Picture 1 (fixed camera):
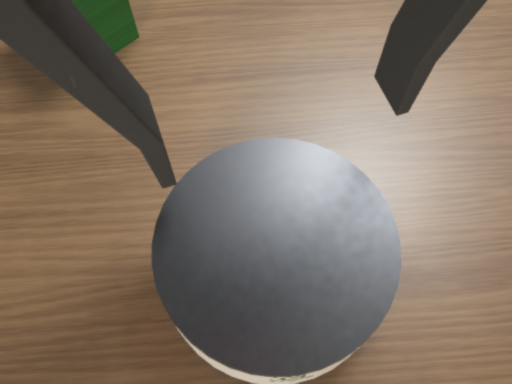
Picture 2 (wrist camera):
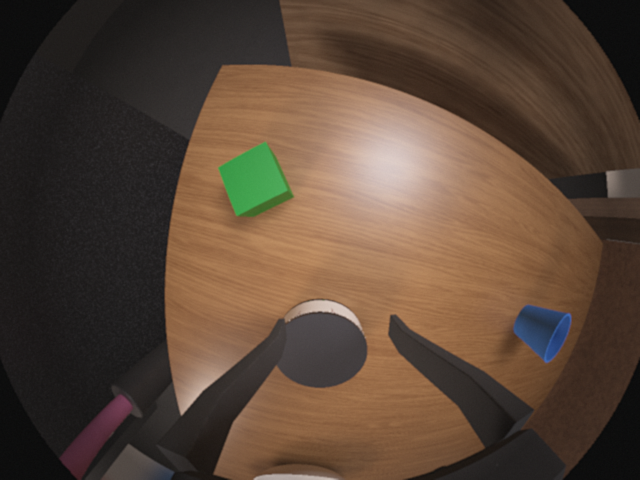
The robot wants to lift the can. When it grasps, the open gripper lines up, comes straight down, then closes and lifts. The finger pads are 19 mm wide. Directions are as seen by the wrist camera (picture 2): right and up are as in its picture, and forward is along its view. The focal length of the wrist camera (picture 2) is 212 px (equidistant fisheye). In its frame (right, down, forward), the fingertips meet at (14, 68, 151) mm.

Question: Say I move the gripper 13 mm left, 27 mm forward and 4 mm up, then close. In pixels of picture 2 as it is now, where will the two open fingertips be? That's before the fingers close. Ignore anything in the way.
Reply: (275, 312) and (365, 310)

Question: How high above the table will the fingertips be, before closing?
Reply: 21 mm

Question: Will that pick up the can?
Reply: No.

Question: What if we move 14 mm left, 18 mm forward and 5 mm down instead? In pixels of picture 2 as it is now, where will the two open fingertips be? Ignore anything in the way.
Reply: (273, 325) and (366, 323)

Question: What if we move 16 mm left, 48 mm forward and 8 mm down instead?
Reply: (278, 316) and (358, 315)
